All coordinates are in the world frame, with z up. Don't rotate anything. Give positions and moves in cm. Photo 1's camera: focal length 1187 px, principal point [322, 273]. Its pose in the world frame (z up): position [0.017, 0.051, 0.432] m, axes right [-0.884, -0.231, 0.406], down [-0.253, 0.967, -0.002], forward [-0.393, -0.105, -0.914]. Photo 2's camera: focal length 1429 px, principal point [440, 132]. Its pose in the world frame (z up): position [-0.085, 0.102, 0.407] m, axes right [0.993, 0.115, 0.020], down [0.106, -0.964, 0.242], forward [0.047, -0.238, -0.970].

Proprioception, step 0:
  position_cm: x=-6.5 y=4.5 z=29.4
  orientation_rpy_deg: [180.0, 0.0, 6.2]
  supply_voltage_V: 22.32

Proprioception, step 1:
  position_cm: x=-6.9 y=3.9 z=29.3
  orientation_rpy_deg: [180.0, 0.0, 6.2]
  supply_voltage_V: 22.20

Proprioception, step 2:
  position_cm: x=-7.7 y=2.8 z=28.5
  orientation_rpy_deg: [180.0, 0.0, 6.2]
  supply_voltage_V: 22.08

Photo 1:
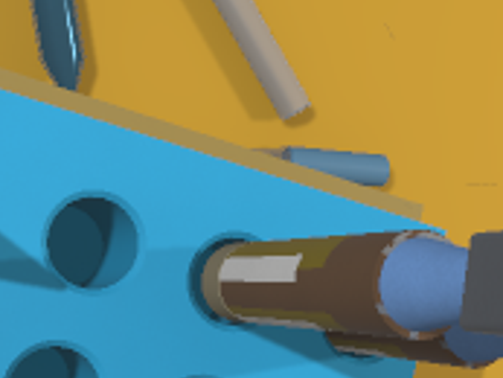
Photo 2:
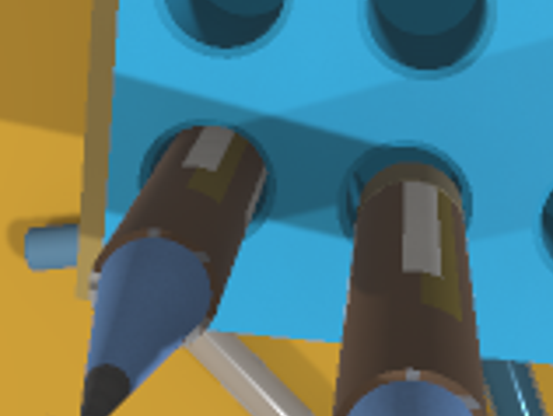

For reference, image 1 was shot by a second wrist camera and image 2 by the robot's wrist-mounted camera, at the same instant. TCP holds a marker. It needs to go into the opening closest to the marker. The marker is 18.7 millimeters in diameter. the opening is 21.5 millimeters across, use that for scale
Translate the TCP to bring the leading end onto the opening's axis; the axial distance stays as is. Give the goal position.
x=-7.8 y=2.8 z=28.5
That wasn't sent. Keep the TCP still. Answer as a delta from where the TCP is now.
x=0.0 y=0.0 z=0.0
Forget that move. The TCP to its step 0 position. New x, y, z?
x=-6.5 y=4.5 z=29.4
